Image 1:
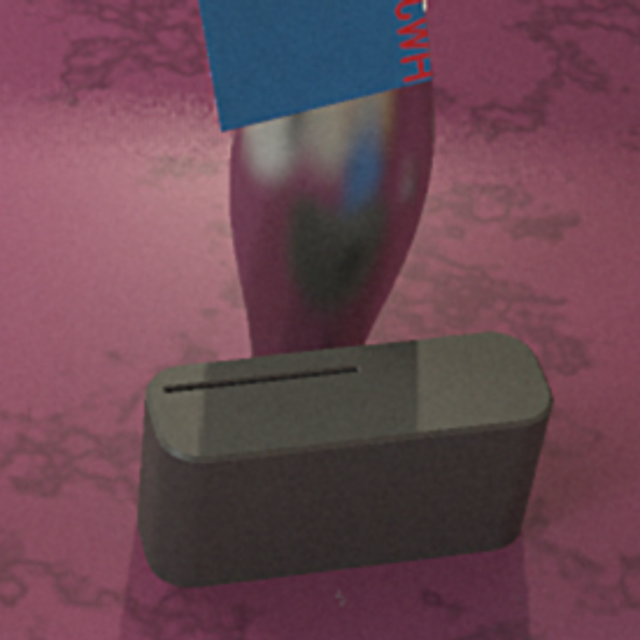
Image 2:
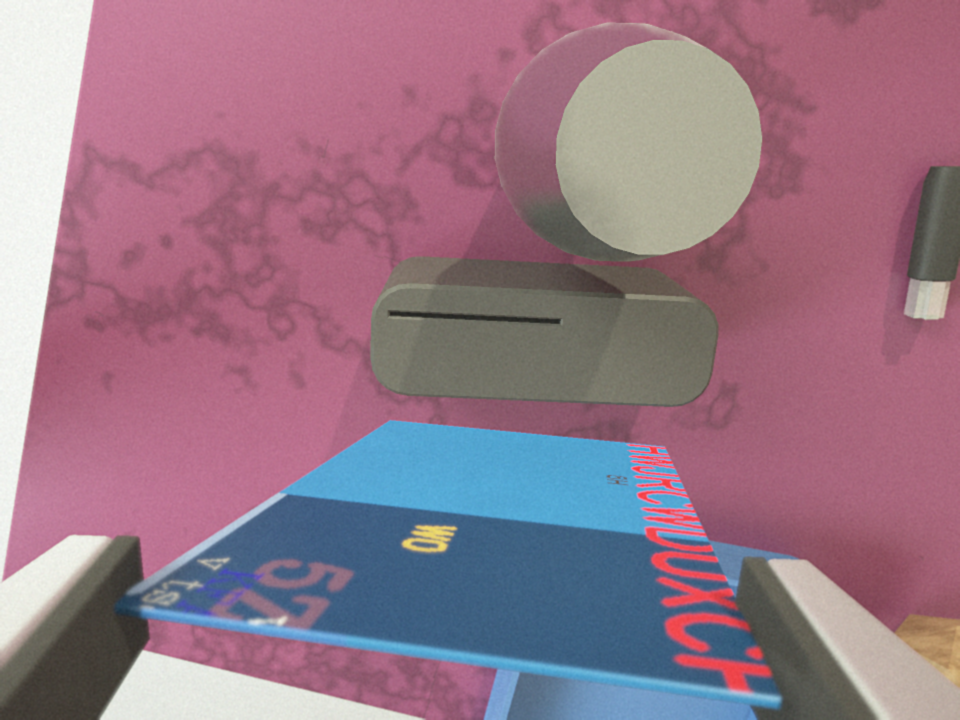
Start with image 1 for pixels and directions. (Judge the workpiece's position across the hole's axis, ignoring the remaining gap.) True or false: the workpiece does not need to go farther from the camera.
True
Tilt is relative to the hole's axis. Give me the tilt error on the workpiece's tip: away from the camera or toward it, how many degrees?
Toward the camera, 7.5°
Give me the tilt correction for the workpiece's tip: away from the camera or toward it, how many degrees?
Away from the camera, 7.5°
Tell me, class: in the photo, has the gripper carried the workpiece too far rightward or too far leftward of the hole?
It has carried it too far rightward.
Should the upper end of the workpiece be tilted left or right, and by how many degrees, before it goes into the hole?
Right, 13.6 degrees
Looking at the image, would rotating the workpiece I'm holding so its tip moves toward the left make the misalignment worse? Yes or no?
No
